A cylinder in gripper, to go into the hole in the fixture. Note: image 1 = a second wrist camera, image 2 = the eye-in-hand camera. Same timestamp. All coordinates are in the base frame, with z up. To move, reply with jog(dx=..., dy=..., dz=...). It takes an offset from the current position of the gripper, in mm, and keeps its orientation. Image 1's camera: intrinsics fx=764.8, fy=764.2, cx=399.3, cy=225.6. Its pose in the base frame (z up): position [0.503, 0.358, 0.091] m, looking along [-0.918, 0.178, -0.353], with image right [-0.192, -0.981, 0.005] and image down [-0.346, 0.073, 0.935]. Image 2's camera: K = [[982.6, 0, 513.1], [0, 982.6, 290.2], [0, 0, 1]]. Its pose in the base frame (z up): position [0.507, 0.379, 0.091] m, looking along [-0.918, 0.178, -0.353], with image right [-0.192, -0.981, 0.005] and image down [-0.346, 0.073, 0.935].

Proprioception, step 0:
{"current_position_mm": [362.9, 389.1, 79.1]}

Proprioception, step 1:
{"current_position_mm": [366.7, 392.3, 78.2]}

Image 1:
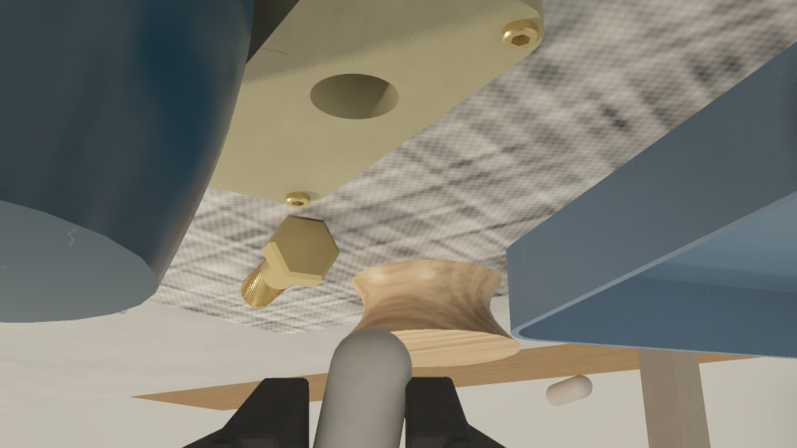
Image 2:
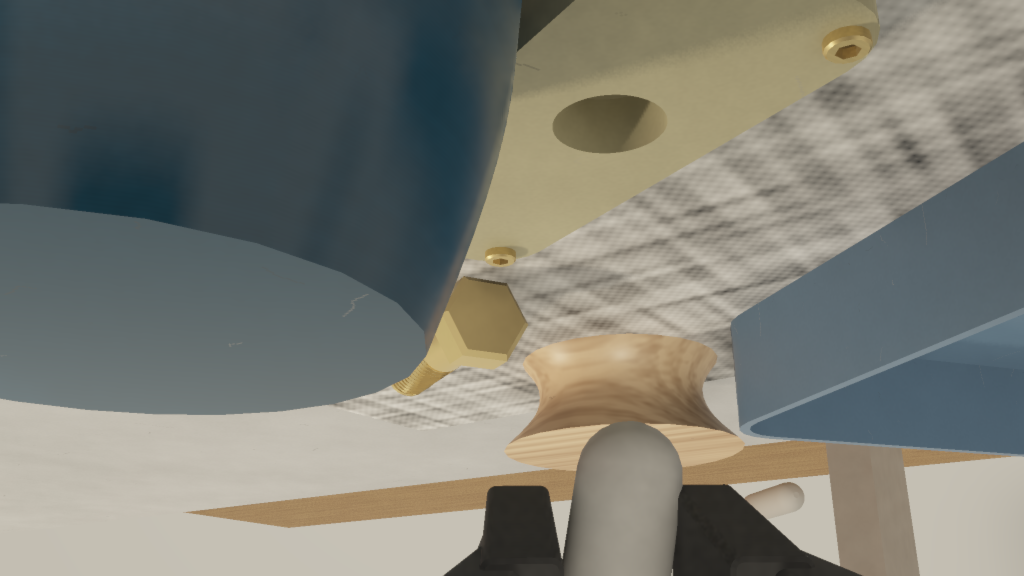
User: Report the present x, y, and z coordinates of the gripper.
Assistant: [366.7, 392.3, 78.2]
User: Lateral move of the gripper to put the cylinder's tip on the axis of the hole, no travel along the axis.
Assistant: jog(dx=18.4, dy=0.4, dz=0.0)
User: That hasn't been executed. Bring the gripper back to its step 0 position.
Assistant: jog(dx=-3.8, dy=-3.2, dz=0.9)
